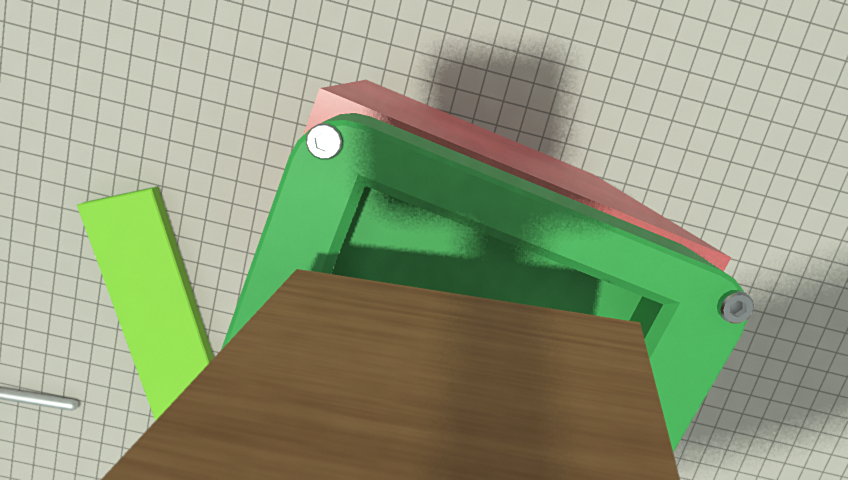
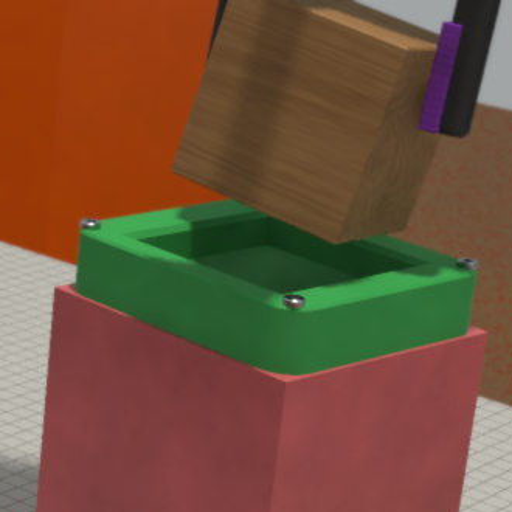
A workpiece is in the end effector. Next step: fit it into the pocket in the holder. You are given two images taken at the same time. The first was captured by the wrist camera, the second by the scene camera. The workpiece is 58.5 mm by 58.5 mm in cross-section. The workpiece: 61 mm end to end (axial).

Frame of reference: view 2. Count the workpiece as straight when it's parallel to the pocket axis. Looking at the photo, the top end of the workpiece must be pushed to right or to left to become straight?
left
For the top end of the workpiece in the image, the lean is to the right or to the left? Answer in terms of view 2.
right
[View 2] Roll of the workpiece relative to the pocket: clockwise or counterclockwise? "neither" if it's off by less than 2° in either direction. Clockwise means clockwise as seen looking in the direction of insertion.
counterclockwise
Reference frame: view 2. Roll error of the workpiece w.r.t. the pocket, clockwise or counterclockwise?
counterclockwise
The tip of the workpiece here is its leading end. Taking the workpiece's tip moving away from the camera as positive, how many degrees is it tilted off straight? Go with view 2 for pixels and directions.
-2°
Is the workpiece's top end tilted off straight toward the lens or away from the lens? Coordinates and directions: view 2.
Away from the lens, 2 degrees.
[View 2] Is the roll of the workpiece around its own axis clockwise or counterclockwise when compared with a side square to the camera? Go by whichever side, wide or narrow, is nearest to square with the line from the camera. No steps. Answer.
clockwise
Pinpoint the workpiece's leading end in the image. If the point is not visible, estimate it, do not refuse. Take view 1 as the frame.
(446, 431)
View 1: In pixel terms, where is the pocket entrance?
(455, 388)
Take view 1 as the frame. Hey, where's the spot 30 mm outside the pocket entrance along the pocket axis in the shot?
(464, 477)
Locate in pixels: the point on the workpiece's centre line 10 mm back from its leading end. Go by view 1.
(437, 468)
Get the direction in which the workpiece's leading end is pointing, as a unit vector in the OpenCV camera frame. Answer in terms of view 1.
[0.19, -0.36, 0.91]
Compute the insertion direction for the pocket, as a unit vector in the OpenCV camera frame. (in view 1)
[-0.01, -0.26, 0.97]
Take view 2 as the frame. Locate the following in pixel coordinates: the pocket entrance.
(275, 248)
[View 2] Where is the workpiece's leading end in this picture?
(289, 202)
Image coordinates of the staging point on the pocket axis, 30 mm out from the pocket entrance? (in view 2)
(287, 156)
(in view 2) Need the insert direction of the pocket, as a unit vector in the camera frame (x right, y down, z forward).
[-0.08, 0.92, 0.37]
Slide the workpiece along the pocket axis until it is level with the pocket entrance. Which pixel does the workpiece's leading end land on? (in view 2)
(283, 249)
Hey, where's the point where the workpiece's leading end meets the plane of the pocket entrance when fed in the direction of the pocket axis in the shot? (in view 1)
(443, 390)
